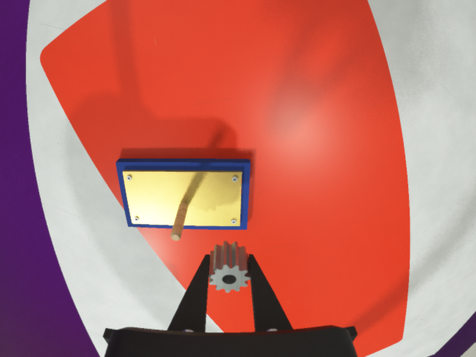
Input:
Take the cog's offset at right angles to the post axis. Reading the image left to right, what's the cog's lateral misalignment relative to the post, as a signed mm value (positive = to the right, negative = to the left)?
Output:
+37.9 mm
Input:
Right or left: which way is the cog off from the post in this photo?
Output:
It's off to the right.
